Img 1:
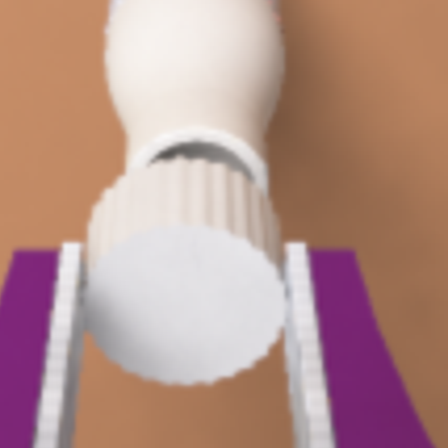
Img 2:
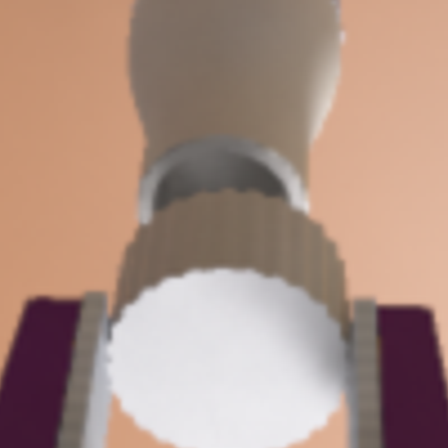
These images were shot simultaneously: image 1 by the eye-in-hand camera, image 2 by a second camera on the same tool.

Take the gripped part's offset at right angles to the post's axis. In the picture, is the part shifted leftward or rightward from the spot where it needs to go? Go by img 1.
It's shifted leftward.
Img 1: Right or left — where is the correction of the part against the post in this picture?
Right
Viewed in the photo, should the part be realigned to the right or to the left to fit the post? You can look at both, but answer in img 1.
Right
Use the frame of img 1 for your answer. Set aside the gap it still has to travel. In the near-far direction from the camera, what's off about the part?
It's too near the camera.
